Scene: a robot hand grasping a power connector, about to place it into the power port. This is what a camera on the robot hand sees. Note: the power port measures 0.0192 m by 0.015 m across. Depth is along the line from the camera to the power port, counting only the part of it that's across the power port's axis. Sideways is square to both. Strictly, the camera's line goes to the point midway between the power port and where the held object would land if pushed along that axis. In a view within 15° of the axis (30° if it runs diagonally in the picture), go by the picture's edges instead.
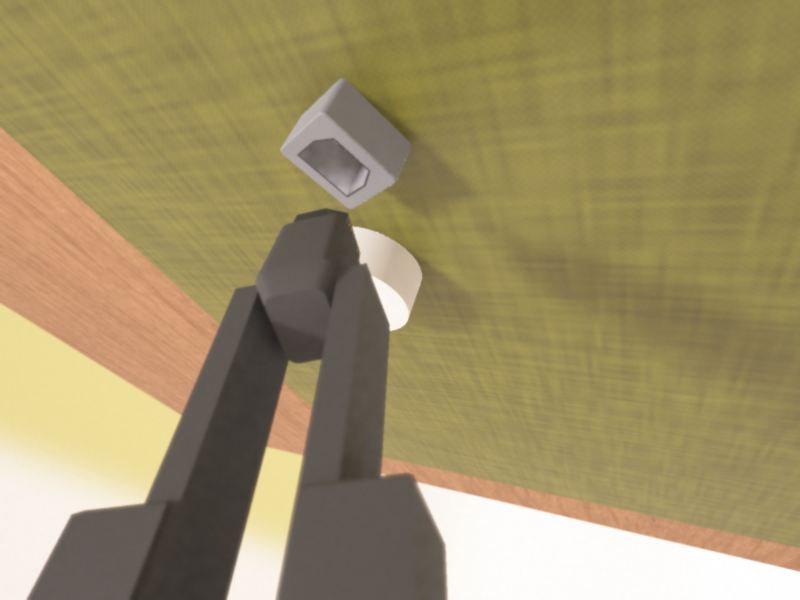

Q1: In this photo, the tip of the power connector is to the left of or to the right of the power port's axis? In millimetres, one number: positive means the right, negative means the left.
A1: 8

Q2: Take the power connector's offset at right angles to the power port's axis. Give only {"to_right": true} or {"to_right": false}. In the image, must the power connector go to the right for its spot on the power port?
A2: {"to_right": false}

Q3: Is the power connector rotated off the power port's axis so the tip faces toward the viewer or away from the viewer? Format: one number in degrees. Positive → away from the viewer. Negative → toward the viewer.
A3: 32

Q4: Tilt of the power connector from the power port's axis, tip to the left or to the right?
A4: Left

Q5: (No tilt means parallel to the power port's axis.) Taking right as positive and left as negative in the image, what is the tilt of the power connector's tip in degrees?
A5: -3°

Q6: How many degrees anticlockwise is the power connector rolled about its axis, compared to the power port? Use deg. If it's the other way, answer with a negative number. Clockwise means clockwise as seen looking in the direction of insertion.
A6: -30

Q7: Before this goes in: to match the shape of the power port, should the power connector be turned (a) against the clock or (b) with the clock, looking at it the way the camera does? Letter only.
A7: a

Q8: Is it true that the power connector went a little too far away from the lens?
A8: Yes

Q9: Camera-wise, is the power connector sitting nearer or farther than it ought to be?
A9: farther
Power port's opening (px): (337, 166)
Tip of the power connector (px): (330, 238)
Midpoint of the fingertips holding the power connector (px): (315, 305)
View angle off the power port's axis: 49°
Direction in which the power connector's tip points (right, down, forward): [-0.01, -0.51, 0.86]
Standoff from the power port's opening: 22 mm
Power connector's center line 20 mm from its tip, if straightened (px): (303, 293)
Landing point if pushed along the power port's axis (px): (356, 185)
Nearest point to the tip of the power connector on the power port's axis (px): (308, 219)
